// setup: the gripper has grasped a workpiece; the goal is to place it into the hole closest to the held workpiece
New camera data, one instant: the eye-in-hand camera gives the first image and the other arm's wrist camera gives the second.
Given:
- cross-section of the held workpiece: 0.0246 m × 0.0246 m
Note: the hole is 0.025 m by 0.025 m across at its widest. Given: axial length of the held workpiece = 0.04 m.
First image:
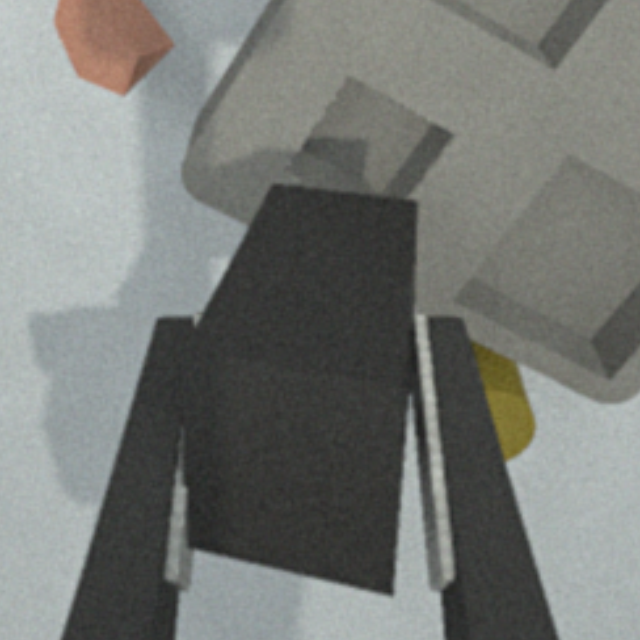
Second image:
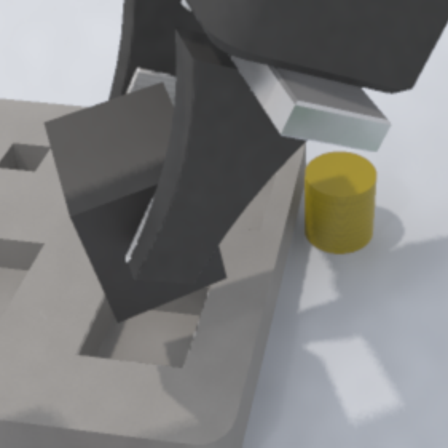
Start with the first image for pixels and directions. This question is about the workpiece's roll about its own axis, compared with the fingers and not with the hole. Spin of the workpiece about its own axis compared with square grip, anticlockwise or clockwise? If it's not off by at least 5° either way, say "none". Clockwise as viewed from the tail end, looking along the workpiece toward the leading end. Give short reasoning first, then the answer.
Across its leading end, its midline runs from [271, 251] to [416, 272]
Square in the fingers, that would run from [271, 253] to [416, 271]
So it's rolled about 1° clockwise
Answer: none
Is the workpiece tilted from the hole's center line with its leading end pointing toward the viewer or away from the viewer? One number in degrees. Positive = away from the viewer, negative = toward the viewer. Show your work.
Leading end at [342, 261]
30 mm back along its center line: [304, 402]
If it were straight, that would be at [353, 442]
The difference has a component of 35.5 px toward the viewer
At about 6.23 px/mm, that's 35.5 / 6.23 = 5.7 mm
Its tail end leans asin(5.7 / 30) = 11° that way, so its leading end points away from the viewer
Answer: 11
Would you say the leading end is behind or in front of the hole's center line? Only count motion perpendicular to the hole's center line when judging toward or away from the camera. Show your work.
The first image: leading end at [342, 261], hole at [369, 154]
The second image: leading end at [157, 255], hole at [146, 318]
Let g be the gap along the axis, d the offset away from the first image's camera, and s the offset to the right in the first image
s ≈ -6.9 mm
In the first image it looks 16.2 mm out along the axis: 0.57 g + 0.82 d + 0.03 s = 16.2
In the second image it looks 4.0 mm across the axis (right is positive): 0.97 d - 0.25 s = 4.0
Solving: g = 25.4 mm, d = 2.3 mm
Answer: Behind
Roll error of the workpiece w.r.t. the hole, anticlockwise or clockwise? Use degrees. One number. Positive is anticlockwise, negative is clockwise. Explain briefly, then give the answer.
Across its leading end, its midline runs from [271, 251] to [416, 272]
Matched to the hole, that would run from [282, 217] to [404, 307]
So it's rolled about 31° anticlockwise
Answer: 31
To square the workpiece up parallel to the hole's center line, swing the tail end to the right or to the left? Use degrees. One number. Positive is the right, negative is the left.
11
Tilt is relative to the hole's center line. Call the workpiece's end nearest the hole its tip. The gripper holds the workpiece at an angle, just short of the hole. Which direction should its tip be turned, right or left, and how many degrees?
Left, 11 degrees
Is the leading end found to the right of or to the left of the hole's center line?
Left
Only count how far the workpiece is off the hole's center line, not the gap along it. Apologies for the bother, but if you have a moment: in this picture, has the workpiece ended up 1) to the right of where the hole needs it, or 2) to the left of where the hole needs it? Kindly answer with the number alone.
2
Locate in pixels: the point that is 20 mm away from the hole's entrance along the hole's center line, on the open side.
[378, 223]
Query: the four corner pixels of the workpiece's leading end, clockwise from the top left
[272, 182], [418, 200], [413, 343], [270, 319]
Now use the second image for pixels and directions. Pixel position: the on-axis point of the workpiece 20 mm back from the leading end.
[139, 203]
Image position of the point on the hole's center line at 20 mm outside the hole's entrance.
[139, 257]
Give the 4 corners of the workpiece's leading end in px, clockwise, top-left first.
[91, 233], [193, 194], [227, 278], [117, 323]
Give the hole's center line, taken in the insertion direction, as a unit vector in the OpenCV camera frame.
[-0.03, 0.86, 0.50]
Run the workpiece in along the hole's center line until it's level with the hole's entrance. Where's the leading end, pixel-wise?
[165, 334]
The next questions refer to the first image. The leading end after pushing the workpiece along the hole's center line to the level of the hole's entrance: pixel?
[336, 167]
